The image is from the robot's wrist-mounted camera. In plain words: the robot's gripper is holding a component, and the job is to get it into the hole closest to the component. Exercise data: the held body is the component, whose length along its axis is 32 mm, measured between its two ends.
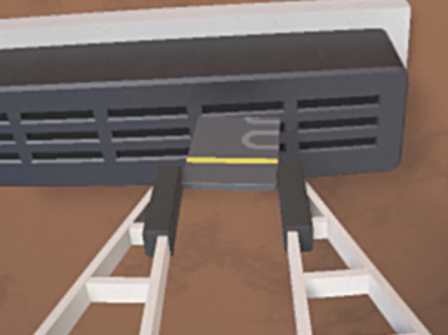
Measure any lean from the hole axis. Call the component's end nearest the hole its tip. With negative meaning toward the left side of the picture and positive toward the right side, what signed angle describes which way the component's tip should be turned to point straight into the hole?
-5.2°

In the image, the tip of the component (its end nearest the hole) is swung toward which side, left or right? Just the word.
right

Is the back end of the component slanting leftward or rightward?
It slants leftward.

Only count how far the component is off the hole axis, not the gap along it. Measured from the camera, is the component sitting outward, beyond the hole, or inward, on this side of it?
Inward

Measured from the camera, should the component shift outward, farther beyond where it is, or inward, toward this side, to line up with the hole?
Outward

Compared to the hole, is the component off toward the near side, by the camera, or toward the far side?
Toward the near side, 0.8 mm.

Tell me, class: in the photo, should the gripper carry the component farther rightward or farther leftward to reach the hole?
It should carry it farther rightward.
